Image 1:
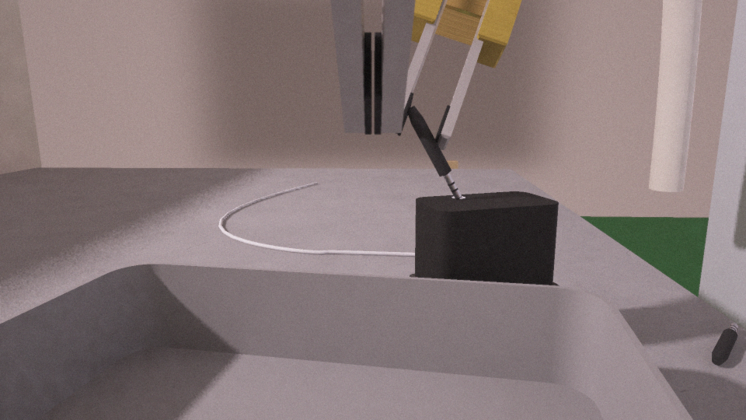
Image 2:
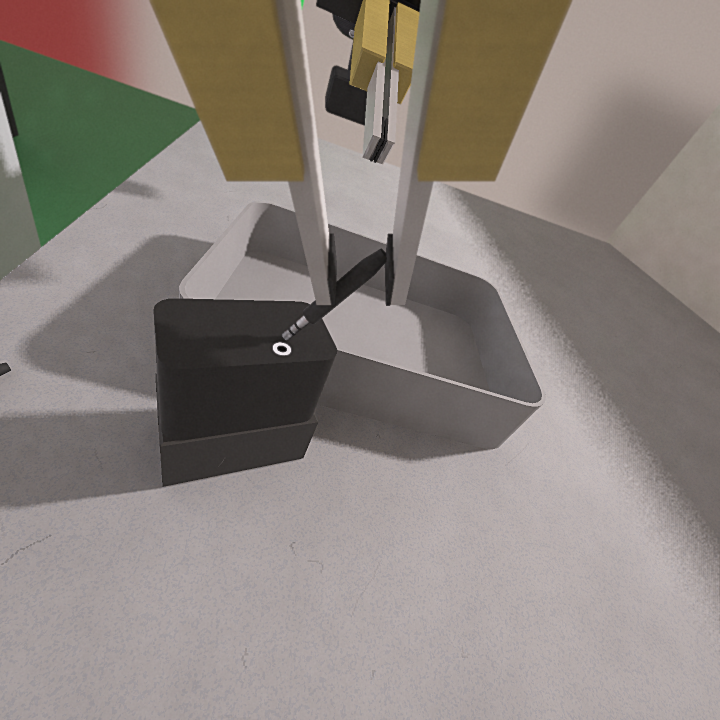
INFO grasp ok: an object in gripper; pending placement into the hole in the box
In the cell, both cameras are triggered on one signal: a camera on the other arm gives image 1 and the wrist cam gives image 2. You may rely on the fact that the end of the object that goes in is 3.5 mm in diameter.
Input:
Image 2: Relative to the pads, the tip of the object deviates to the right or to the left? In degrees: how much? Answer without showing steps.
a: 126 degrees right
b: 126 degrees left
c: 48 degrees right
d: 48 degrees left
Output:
d

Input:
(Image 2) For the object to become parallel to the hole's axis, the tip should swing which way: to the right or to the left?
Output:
right

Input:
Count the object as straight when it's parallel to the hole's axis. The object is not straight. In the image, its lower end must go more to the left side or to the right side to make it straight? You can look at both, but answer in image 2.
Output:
right

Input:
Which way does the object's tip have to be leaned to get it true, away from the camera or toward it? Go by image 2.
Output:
Away

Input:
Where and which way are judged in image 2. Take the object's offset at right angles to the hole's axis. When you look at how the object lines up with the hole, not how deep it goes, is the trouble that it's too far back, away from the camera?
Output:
Yes
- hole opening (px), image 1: [458, 197]
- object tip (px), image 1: [459, 198]
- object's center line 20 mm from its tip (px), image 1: [439, 162]
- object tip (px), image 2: [284, 337]
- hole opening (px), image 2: [281, 348]
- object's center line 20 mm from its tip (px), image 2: [320, 307]
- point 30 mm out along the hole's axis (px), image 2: [299, 281]
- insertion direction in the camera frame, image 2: [-0.32, 0.70, 0.63]
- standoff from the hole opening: 0.7 mm
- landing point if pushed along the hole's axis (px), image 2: [284, 339]
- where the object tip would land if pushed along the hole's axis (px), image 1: [458, 199]
